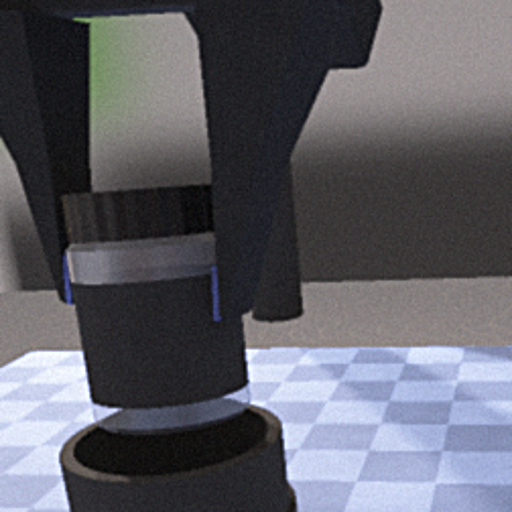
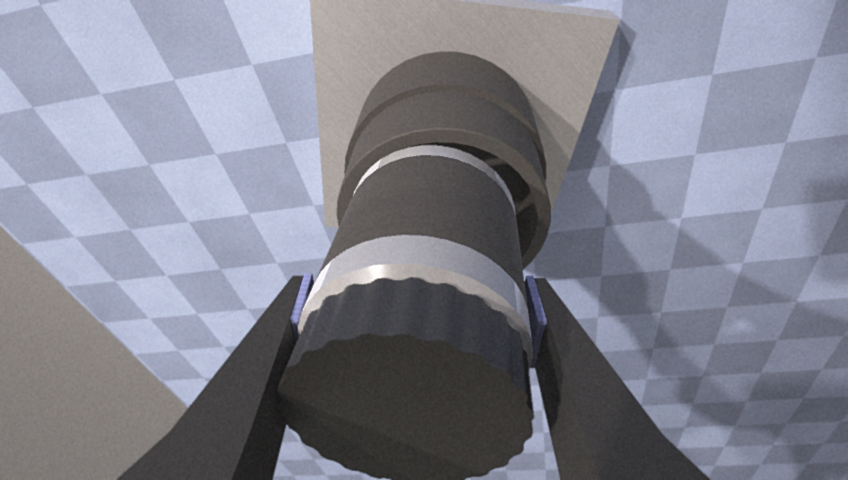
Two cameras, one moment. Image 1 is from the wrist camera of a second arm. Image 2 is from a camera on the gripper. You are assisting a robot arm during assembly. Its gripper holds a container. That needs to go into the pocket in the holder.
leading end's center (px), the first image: [174, 414]
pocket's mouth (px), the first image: [172, 435]
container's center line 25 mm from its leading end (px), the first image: [162, 327]
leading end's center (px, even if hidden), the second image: [432, 217]
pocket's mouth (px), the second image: [442, 225]
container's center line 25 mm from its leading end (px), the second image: [424, 276]
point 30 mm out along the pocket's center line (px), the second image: [439, 303]
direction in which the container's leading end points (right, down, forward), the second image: [0.09, -0.59, 0.80]
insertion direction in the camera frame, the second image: [0.06, -0.65, 0.76]
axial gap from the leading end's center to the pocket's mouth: 4.1 mm
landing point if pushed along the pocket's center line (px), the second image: [433, 208]
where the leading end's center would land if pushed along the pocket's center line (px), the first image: [176, 427]

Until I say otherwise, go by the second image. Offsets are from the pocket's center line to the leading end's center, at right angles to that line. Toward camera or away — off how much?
6.2 mm toward the camera.

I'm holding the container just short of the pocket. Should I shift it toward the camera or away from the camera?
I should shift it away from the camera.

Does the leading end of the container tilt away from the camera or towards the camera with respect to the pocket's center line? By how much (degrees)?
5 deg away

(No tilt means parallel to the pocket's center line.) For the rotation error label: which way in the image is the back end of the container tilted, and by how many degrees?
Left, 2°

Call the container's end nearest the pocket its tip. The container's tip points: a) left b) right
b

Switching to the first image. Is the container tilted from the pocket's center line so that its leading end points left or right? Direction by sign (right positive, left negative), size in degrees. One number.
-1
